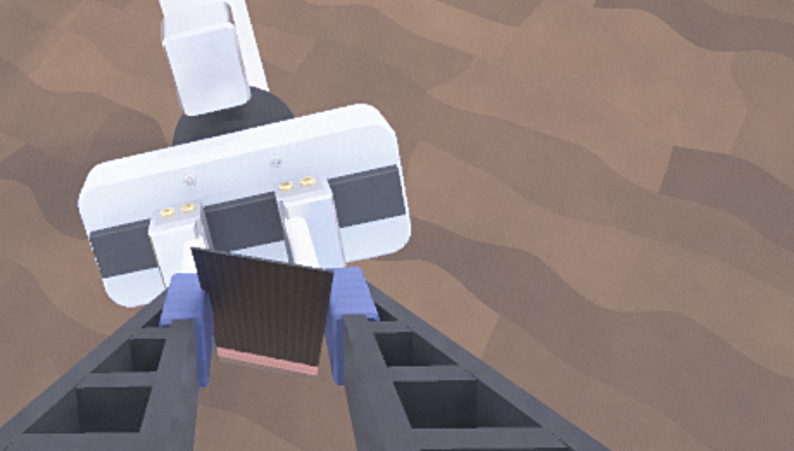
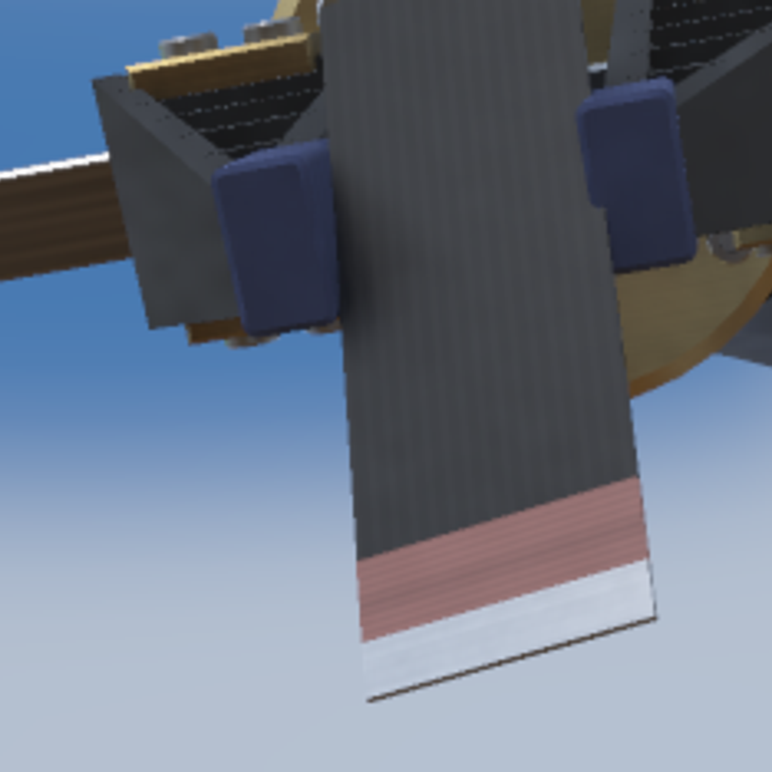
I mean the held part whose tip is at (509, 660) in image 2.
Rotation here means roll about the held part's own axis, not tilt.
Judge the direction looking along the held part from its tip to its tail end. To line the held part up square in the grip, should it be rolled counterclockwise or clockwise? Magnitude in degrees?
clockwise, 13 degrees

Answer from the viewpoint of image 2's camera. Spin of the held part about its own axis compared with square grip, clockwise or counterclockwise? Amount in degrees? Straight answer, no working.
counterclockwise, 13 degrees
